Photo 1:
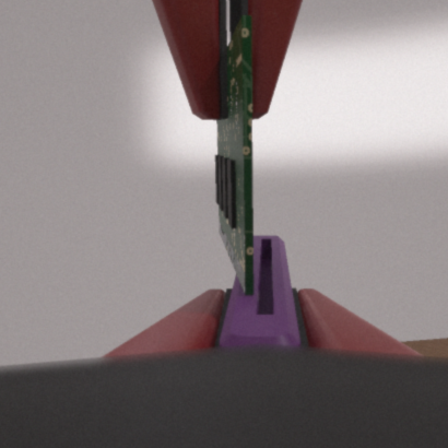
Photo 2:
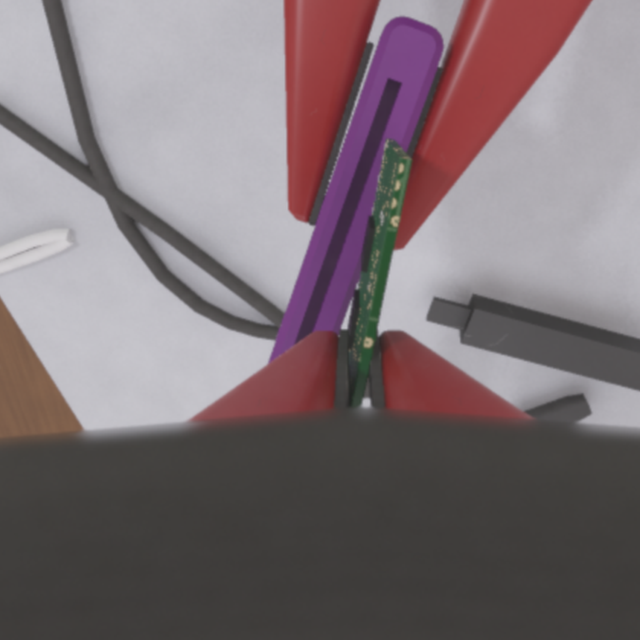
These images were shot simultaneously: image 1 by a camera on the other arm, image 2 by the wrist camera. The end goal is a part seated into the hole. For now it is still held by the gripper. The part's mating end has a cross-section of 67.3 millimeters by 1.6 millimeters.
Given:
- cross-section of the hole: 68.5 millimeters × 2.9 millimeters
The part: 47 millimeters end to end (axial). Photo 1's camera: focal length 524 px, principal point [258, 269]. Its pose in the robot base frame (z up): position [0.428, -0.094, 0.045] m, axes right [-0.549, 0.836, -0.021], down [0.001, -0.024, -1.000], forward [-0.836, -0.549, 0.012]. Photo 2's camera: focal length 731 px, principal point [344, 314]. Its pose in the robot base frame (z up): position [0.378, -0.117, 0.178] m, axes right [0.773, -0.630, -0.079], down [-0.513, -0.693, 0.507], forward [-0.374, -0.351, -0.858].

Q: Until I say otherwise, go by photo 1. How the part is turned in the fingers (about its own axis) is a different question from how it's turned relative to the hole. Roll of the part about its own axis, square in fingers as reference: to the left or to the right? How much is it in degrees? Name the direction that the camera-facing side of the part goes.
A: left, 11 deg
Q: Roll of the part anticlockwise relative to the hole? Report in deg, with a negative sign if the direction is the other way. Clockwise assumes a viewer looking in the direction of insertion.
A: 9
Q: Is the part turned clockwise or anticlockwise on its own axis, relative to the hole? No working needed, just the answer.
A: anticlockwise
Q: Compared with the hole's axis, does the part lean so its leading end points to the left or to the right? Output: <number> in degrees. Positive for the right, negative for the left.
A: 0
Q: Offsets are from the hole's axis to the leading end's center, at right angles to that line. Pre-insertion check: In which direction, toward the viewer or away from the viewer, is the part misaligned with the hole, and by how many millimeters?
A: Away from the viewer, 9.5 mm
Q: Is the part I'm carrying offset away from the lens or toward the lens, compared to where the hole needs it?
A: It's offset away from the lens.
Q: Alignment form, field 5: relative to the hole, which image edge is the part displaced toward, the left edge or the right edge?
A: Left edge
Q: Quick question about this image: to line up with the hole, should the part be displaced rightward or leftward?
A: It should be displaced rightward.
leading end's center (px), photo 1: [232, 256]
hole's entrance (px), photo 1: [265, 265]
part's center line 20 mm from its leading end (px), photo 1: [230, 172]
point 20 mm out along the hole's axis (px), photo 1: [265, 175]
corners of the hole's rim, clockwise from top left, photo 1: [261, 238], [271, 238], [273, 314], [256, 314]
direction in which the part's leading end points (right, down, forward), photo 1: [0.01, 0.97, 0.24]
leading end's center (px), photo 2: [357, 306]
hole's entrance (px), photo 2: [334, 251]
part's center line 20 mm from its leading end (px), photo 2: [358, 337]
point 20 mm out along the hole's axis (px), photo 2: [331, 274]
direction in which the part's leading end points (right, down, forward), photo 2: [0.02, -0.29, 0.96]
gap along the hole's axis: 0.1 mm
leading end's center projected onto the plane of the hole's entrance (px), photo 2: [357, 306]
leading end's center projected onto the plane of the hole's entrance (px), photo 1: [232, 257]
